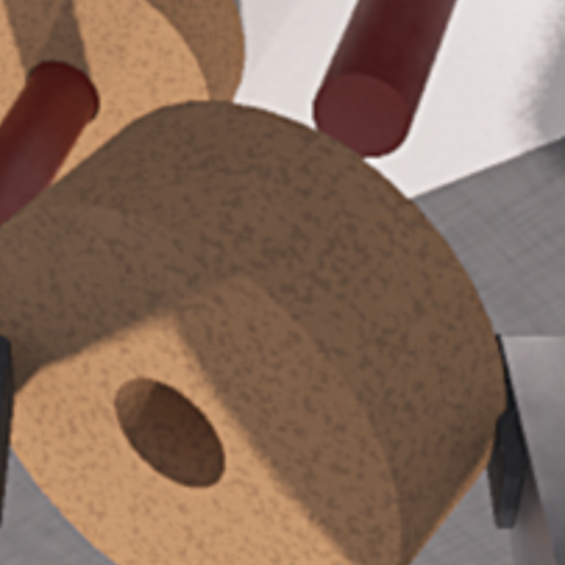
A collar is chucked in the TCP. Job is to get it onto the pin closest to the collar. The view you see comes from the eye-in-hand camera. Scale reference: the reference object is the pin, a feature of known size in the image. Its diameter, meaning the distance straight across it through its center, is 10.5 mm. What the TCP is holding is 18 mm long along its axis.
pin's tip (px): (360, 117)
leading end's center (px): (283, 318)
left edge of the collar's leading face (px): (92, 183)
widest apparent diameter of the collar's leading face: 496 px
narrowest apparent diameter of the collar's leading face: 317 px
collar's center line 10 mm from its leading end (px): (220, 381)
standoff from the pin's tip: 30.2 mm
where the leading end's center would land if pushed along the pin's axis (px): (360, 126)

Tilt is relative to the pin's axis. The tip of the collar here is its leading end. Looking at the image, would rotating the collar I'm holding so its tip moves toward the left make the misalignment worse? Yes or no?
No

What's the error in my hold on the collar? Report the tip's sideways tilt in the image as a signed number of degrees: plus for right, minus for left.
18°
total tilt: 18 deg
